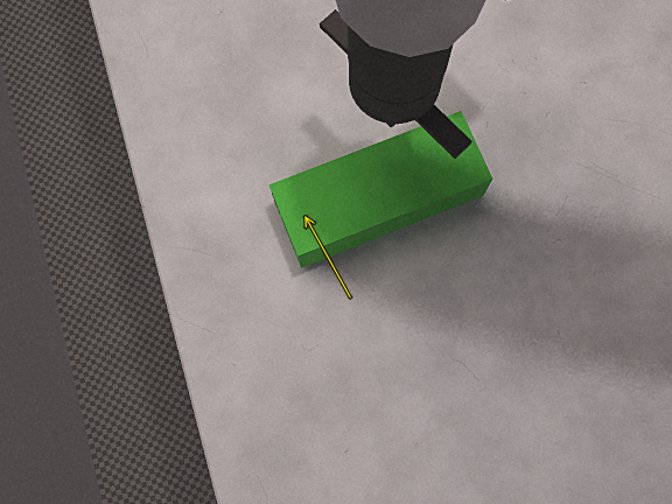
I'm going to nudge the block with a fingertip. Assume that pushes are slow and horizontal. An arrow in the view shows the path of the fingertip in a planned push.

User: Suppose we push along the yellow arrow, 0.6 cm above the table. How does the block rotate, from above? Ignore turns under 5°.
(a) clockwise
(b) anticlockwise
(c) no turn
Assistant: a
